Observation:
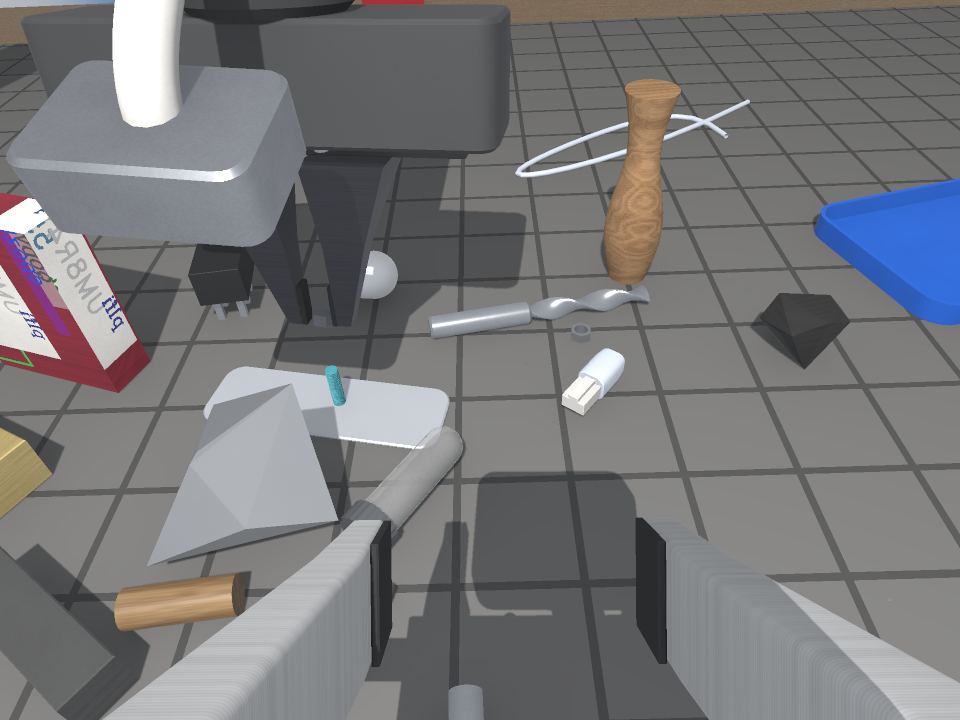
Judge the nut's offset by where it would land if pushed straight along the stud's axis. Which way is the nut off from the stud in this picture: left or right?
right
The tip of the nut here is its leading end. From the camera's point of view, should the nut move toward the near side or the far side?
Toward the near side.
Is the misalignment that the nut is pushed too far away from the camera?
Yes
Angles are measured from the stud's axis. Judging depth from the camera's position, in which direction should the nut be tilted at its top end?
Toward the camera's position
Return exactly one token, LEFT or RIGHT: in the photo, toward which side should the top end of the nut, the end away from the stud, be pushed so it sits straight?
LEFT
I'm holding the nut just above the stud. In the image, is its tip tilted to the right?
No
